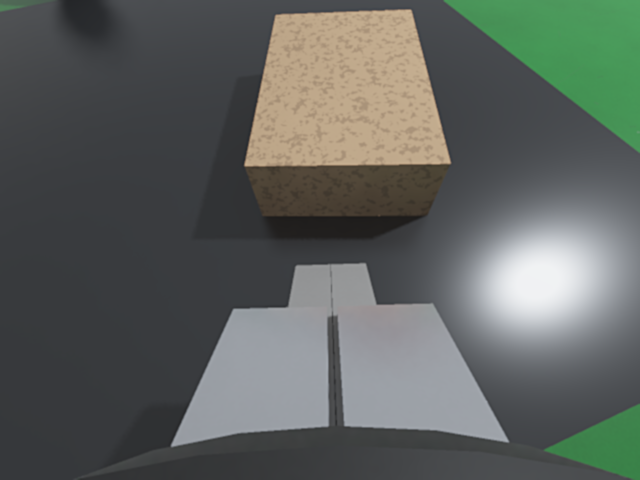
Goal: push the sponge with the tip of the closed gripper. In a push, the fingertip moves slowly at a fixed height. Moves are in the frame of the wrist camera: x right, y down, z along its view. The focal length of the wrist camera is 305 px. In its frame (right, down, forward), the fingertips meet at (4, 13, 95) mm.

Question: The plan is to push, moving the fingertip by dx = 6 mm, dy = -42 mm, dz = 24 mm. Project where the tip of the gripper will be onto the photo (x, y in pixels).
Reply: (345, 166)

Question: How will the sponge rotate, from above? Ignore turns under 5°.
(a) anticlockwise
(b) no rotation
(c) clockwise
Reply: b

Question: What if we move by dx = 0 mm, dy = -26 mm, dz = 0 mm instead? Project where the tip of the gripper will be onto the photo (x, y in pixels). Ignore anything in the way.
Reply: (331, 200)

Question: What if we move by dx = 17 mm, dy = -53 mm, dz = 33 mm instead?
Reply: (369, 144)

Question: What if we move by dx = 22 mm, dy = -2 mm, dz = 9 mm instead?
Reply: (394, 273)
